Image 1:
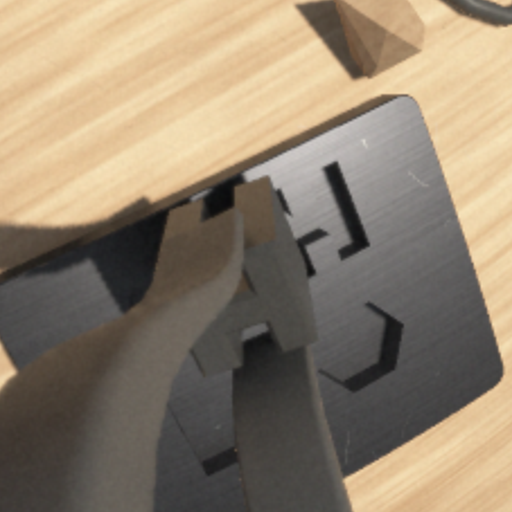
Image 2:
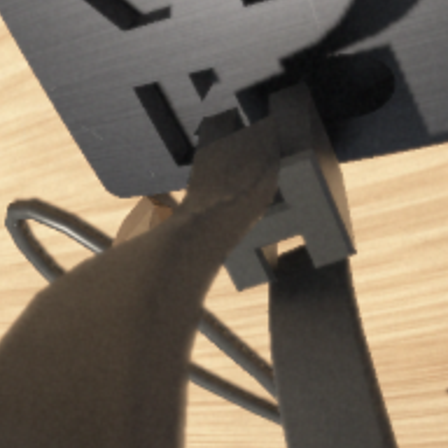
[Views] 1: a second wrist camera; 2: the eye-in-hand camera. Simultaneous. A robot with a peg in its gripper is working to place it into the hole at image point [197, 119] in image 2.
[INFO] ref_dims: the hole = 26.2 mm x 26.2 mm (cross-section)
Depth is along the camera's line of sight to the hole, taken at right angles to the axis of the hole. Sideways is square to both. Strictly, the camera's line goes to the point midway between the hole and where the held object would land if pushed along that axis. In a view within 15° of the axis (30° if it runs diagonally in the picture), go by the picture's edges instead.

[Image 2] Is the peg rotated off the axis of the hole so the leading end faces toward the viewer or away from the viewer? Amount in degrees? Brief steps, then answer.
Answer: Leading end at [273, 144]
30 mm back along its center line: [273, 209]
If it were straight, that would be at [237, 231]
The difference has a component of 30.0 px toward the viewer
At about 3.36 px/mm, that's 30.0 / 3.36 = 8.9 mm
Its rear end leans asin(8.9 / 30) = 17° that way, so its leading end points away from the viewer
=> Away, 17°
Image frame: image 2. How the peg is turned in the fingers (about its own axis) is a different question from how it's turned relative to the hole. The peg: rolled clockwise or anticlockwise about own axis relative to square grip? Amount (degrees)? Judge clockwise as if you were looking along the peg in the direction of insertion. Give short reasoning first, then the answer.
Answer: Across its leading end, its midline runs from [229, 160] to [319, 128]
Square in the fingers, that would run from [231, 164] to [317, 123]
So it's rolled about 6° clockwise
=> Clockwise, 6°
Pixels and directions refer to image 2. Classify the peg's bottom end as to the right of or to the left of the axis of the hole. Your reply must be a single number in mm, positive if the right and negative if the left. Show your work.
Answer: Leading end at [273, 144], hole at [197, 119]
Gap along the axis ≈ 5.0 mm
Pushed straight in, it lands at [278, 132]
Its miss has a component of 78.7 px to the right
Scale that way ≈ 4.05 px/mm
Offset = 78.7 / 4.05 = 19.4 mm
=> 19.4
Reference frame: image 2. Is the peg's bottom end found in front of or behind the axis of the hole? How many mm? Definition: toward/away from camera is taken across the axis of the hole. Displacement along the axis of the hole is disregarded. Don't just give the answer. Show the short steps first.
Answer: Image 2: leading end at [273, 144], hole at [197, 119]
Image 1: leading end at [238, 235], hole at [311, 225]
Let g be the gap along the axis, d the offset away from image 2's camera, and s the offset to the right in image 2
s ≈ 19.4 mm
In image 2 it looks -4.0 mm out along the axis: 0.67 g + 0.74 d - 0.06 s = -4.0
In image 1 it looks 11.1 mm across the axis (down is positive): -0.99 d + 0.15 s = 11.1
Solving: g = 4.9 mm, d = -8.3 mm
=> In front, 8.3 mm
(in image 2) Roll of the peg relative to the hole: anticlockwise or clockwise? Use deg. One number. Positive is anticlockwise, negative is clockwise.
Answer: 0
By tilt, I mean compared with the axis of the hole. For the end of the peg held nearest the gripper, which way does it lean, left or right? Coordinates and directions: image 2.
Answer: right
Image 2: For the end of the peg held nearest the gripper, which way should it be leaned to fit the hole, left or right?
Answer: left
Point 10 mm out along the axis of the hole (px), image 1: [325, 233]
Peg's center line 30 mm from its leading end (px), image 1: [238, 297]
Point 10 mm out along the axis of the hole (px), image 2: [183, 143]
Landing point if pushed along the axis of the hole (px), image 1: [233, 231]
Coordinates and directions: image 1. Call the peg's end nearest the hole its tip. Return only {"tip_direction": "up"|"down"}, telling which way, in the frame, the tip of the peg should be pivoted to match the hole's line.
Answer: {"tip_direction": "down"}
